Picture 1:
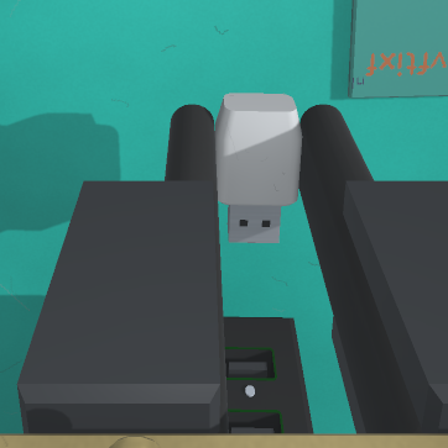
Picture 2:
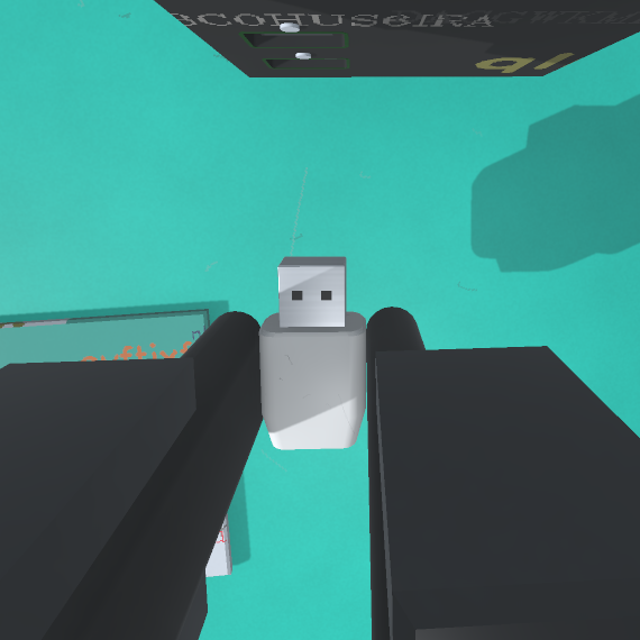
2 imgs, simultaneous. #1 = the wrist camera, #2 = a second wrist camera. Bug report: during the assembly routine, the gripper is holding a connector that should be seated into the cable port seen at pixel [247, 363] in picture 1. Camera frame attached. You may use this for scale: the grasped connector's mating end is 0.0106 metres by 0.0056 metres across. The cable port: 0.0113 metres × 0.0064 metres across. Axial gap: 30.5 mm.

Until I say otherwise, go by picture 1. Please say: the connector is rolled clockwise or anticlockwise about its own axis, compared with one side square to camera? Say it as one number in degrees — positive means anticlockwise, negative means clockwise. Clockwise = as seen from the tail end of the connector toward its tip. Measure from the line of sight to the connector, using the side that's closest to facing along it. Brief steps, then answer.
Across its tip, its midline runs from (227, 233) to (276, 234)
Square to the camera, that would run from (228, 231) to (277, 237)
So it's rolled about 8° anticlockwise
So: 8
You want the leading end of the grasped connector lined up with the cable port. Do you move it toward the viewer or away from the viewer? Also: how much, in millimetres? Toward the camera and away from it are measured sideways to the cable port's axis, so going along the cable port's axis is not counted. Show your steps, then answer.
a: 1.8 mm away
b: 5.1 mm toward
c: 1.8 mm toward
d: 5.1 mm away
Picture 1: tip at (252, 234), cable port at (247, 363)
Picture 2: tip at (313, 260), cable port at (307, 63)
Let g be the gap along the axis, d the offset away from picture 1's camera, and s the offset to the right in picture 1
s ≈ 0.0 mm
In picture 1 it looks 22.4 mm out along the axis: 0.6 g + 0.8 d = 22.4
In picture 2 it looks 30.9 mm out along the axis: 0.98 g + 0.2 d = 30.9
Solving: g = 30.5 mm, d = 5.1 mm
So: b
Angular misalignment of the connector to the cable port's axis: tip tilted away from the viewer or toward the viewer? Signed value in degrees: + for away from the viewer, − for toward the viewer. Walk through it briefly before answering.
If it were straight, the connector would be seen about 47° from end-on
It's seen about 50° from end-on
Its tail end leans 50 - 47 = 3° away from the viewer, so its tip points toward the viewer
So: -3
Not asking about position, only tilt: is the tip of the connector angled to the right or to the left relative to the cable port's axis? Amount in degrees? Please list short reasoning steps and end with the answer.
Tip at (252, 234)
30 mm back along its center line: (259, 107)
If it were straight, that would be at (256, 111)
The difference has a component of 2.2 px to the right
At about 5.0 px/mm, that's 2.2 / 5.0 = 0.4 mm
Its tail end leans asin(0.4 / 30) = 1° that way, so its tip points to the left
So: Left, 1 deg
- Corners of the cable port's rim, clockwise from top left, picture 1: (222, 349), (271, 349), (275, 378), (222, 377)
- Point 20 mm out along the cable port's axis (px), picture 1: (250, 293)
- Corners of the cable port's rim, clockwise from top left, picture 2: (264, 58), (346, 58), (346, 67), (272, 68)
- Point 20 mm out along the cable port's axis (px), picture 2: (312, 199)
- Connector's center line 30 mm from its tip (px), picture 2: (315, 427)
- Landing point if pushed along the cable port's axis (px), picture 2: (307, 70)
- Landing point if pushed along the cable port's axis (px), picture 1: (248, 341)
